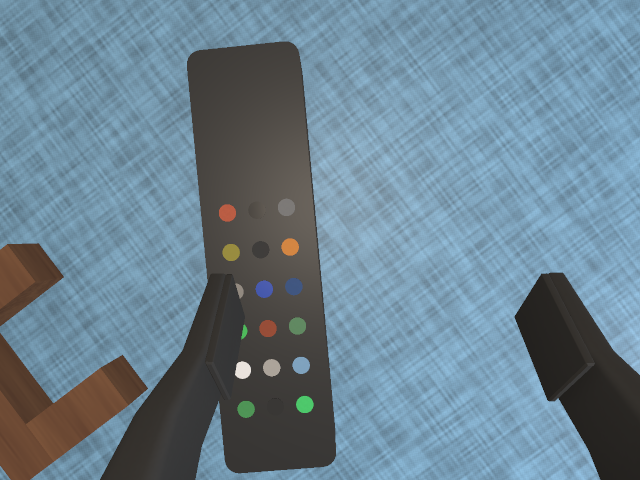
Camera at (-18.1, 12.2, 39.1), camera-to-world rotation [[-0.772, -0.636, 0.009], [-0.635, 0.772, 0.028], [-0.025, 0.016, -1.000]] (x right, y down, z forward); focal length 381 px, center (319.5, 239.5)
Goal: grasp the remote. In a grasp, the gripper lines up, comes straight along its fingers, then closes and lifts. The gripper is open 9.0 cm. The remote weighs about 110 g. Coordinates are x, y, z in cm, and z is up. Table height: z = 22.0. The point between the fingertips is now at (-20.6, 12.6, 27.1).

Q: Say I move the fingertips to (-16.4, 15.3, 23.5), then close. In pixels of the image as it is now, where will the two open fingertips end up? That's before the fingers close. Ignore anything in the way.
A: (142, 266) and (360, 266)

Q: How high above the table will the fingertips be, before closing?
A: 1.5 cm

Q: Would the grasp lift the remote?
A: Yes.

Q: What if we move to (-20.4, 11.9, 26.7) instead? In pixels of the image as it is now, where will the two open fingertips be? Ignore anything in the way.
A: (252, 274) and (529, 273)

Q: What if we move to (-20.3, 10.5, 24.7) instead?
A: (284, 239) and (523, 238)
